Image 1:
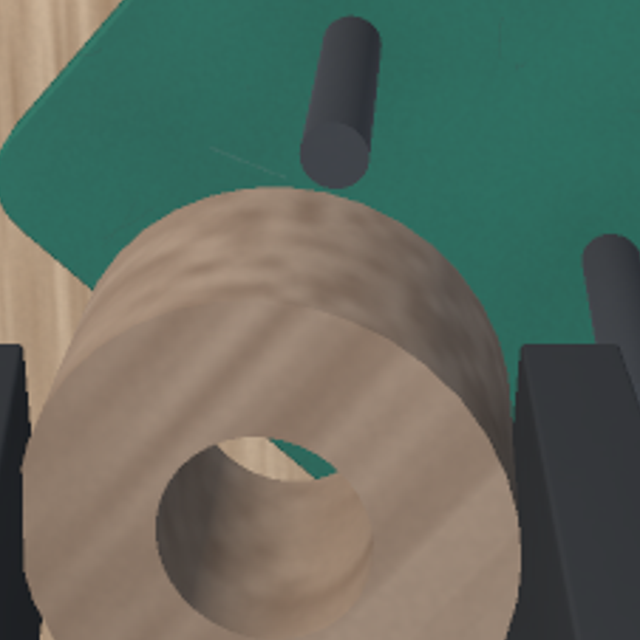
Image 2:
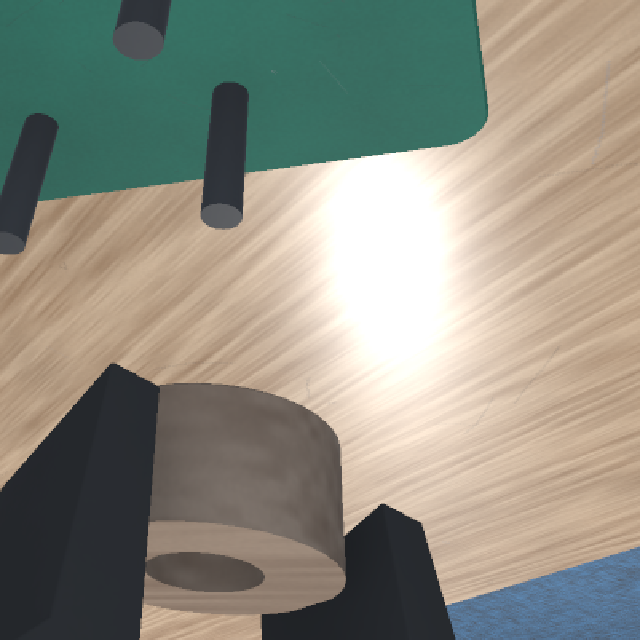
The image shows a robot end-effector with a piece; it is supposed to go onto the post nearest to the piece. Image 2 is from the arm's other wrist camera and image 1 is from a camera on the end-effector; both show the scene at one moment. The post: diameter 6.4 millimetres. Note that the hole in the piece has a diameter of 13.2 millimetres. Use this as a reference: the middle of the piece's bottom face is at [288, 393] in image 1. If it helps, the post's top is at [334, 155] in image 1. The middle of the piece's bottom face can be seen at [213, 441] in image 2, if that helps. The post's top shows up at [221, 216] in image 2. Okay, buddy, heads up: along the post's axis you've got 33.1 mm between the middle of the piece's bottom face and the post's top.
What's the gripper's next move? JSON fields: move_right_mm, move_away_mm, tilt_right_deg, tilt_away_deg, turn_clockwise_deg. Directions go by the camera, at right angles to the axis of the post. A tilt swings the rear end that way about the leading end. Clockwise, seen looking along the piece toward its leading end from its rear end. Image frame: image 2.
{"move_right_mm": -1.1, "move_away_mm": 0.4, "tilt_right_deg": 0, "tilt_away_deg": 0, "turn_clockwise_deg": 0}
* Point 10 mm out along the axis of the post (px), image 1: [325, 211]
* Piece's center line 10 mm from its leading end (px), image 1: [271, 494]
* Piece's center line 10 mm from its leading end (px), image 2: [206, 533]
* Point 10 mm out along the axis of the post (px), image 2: [216, 274]
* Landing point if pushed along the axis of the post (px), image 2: [228, 215]
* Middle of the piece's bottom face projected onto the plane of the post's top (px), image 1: [326, 165]
